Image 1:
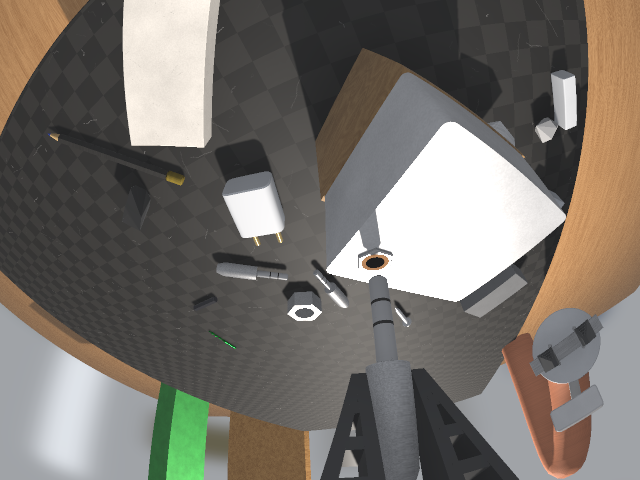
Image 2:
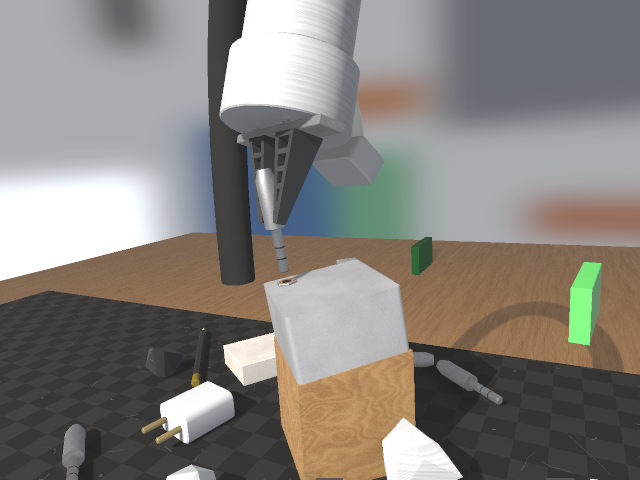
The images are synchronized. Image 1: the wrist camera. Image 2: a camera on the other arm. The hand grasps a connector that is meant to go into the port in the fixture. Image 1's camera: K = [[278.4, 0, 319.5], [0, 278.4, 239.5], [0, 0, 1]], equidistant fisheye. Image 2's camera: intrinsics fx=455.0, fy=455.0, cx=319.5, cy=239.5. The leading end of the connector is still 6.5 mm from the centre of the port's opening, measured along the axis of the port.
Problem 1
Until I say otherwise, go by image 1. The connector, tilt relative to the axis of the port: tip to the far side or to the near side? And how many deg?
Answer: 0 deg
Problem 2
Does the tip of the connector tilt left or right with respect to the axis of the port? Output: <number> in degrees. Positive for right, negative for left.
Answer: 0
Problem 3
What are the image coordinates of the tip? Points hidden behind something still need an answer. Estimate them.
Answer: (377, 278)
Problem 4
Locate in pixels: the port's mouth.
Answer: (375, 262)
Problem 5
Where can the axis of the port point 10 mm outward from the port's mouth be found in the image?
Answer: (378, 287)
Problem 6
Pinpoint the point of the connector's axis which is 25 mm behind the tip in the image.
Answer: (386, 350)
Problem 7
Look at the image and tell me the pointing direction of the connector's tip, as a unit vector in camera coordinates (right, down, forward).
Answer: [0.00, -0.77, 0.64]
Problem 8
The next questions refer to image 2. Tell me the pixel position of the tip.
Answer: (284, 271)
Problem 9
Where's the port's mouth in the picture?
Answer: (286, 281)
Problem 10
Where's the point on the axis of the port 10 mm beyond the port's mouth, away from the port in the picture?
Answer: (283, 266)
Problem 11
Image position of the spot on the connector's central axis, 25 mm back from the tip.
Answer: (277, 235)
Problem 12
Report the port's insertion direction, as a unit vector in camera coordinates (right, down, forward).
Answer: [0.18, 0.96, 0.21]
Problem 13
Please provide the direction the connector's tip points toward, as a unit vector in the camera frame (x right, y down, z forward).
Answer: [0.18, 0.96, 0.21]
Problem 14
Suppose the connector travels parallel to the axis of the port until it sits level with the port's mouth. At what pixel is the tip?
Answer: (286, 281)
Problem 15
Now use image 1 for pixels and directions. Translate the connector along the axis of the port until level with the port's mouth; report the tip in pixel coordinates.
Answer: (375, 262)
